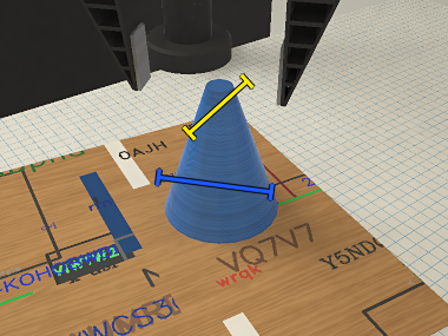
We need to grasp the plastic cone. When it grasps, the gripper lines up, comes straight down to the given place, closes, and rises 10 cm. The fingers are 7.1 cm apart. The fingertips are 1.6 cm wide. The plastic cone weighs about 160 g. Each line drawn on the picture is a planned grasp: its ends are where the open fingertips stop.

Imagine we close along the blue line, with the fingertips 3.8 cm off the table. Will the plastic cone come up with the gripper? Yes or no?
No
